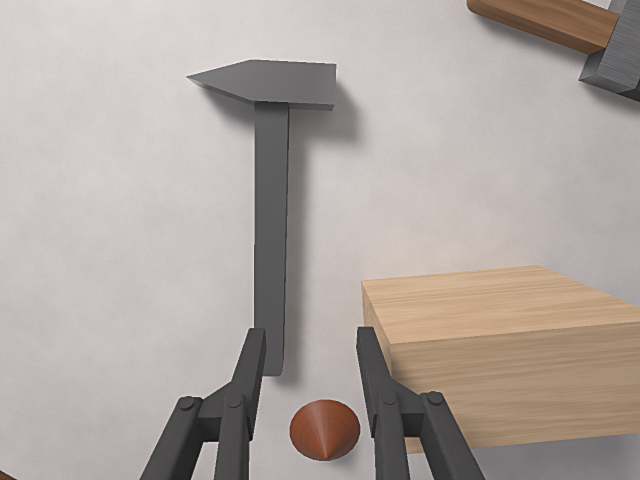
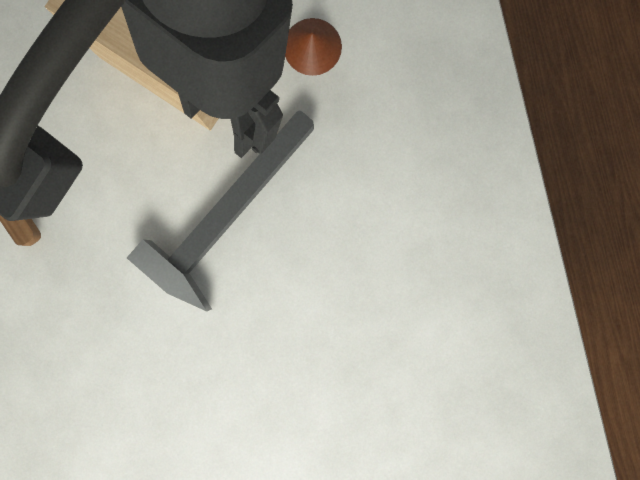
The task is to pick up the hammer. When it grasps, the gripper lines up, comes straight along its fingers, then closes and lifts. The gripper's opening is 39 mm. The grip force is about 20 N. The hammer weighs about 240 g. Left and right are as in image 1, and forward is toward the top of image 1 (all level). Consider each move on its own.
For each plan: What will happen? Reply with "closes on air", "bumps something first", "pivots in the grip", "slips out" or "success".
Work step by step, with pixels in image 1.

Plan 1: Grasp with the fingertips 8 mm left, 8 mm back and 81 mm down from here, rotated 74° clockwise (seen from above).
Open fingertips: (290, 263) and (307, 317)
Their height above the table: 4 mm
Way in: a finger hits the hammer at (272, 263).
Answer: bumps something first

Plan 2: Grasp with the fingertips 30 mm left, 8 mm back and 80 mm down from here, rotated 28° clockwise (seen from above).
Open fingertips: (239, 279) and (292, 305)
Their height above the table: 5 mm
Way in: clear.
The fingers overlap it by 13 mm from their tips.
Width at the pads: 26 mm
Once gripped, the pads press on it about 20° from head-on.
Weight: about 240 g
Center of mass: (276, 107)
That's more twist than the pads can resist.
Answer: pivots in the grip

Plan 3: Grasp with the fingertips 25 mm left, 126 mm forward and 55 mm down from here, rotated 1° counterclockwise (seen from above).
Open fingertips: (222, 61) and (298, 60)
Their height above the table: 29 mm
Way in: clear.
Between the pads: nothing. They close 7 mm short of it.
Answer: closes on air

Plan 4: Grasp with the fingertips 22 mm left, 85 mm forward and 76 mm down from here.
Open fingertips: (240, 146) and (305, 146)
Their height above the table: 9 mm
Way in: clear.
The fingers overlap it by 9 mm from their tips.
Width at the pads: 18 mm
Once gripped, the pads press on it head-on.
Weight: about 240 g
Center of mass: (276, 107)
The pads can hold that.
Answer: success

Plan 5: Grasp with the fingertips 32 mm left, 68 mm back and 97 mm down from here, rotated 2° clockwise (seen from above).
Open fingertips: (241, 359) and (294, 360)
Their height above the table: -13 mm
Way in: a finger hits the table at (230, 380).
Answer: bumps something first
